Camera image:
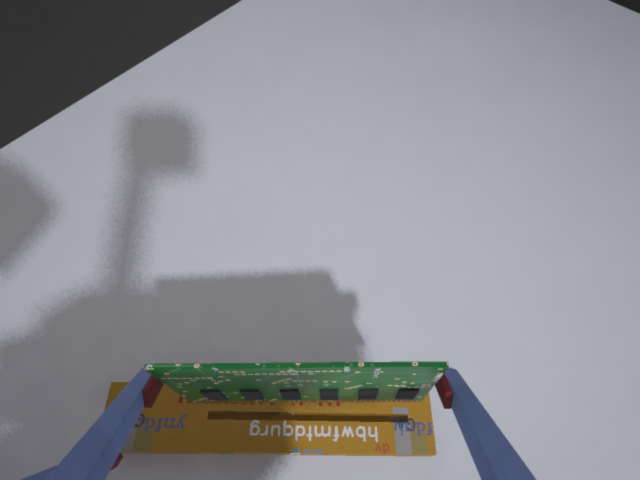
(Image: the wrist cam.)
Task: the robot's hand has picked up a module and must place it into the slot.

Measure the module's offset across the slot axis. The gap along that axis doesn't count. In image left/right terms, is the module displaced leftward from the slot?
Yes
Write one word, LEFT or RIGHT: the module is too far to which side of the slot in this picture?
LEFT
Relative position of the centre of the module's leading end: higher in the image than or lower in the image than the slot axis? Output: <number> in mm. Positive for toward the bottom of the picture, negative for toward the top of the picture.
0
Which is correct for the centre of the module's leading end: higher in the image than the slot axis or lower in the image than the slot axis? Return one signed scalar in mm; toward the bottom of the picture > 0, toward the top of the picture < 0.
0
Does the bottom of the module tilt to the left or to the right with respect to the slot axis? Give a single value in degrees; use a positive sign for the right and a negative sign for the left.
7
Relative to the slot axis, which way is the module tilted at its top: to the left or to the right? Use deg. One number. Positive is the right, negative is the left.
-7
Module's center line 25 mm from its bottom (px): x=301, y=385
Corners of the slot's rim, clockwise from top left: x=209, y=410, x=406, y=414, x=407, y=422, x=208, y=419
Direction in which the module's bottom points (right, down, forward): [0.03, 0.52, 0.86]
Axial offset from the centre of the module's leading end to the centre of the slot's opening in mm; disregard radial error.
Can't tell exactly when looking along the axis: roughly 16 to 39 mm. A side view would help.
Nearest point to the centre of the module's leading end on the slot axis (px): x=315, y=401
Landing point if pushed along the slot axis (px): x=301, y=416
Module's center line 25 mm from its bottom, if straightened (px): x=310, y=385
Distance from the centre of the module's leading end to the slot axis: 4 mm
